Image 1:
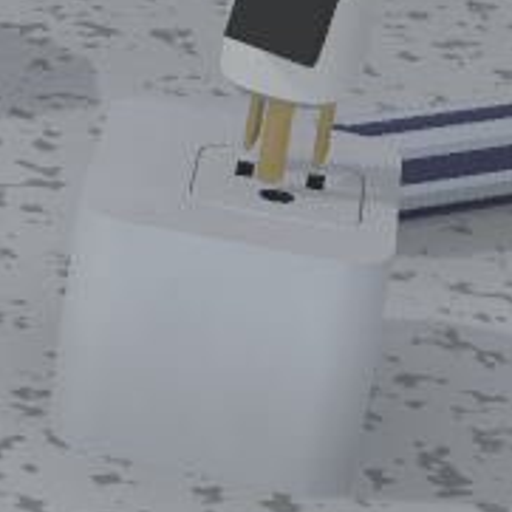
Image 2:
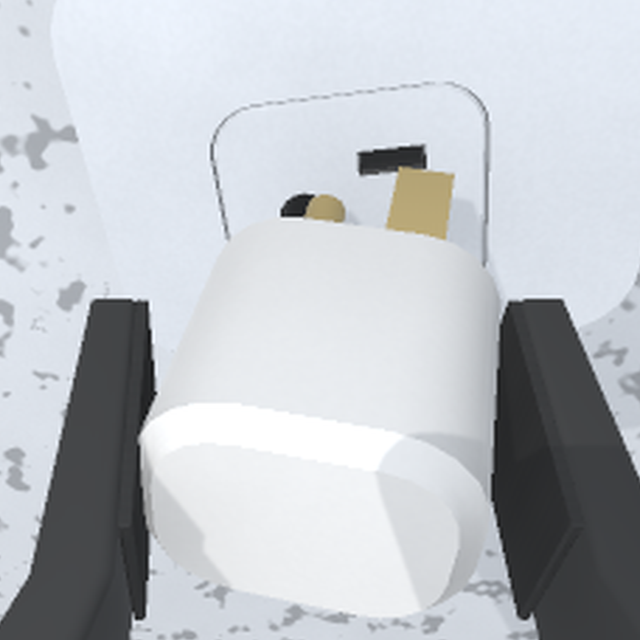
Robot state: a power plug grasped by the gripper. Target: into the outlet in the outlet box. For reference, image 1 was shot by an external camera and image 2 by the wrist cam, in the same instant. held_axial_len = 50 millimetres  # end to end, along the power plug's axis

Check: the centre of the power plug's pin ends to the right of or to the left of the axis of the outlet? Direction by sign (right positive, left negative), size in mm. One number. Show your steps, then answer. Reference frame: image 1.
Tip at (277, 163), outlet at (278, 184)
Gap along the axis ≈ 2.9 mm
Pushed straight in, it lands at (275, 178)
Its miss has a component of 4.4 px left
Scale that way ≈ 5.65 px/mm
Offset = 4.4 / 5.65 = 0.8 mm
=> -0.8
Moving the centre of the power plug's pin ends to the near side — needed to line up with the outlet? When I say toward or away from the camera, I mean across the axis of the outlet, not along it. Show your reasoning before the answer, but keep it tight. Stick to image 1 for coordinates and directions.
Image 1: tip at (277, 163), outlet at (278, 184)
Image 2: tip at (374, 216), outlet at (352, 211)
Let g be the gap along the axis, d the offset away from image 1's camera, and s the offset to the right in image 1
s ≈ -0.8 mm
In image 1 it looks 3.7 mm out along the axis: 0.94 g + 0.34 d = 3.7
In image 2 it looks 2.7 mm across the axis (right is positive): 1.0 d + 0.07 s = 2.7
Solving: g = 2.9 mm, d = 2.8 mm
=> yes
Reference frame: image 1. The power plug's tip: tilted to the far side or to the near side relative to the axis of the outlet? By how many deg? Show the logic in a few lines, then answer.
If it were straight, the power plug would be seen about 70° from end-on
It's seen about 62° from end-on
Its back end leans 70 - 62 = 8° to the near side, so its tip points to the far side
=> far side, 8 deg
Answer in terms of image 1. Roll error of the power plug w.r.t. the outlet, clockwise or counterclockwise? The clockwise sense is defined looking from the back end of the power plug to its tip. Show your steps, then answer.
Across its tip, its midline runs from (239, 153) to (315, 174)
Matched to the outlet, that would run from (238, 156) to (317, 171)
So it's rolled about 10° clockwise
=> clockwise
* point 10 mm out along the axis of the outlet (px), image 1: (287, 133)
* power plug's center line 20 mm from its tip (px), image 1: (293, 66)
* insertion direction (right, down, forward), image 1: [-0.10, 0.96, 0.28]
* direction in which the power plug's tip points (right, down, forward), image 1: [-0.06, 0.91, 0.41]
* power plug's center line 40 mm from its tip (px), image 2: (318, 451)
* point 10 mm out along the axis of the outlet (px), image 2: (352, 256)
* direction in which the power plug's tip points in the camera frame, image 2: [0.24, -0.68, 0.69]
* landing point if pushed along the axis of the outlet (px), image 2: (374, 203)
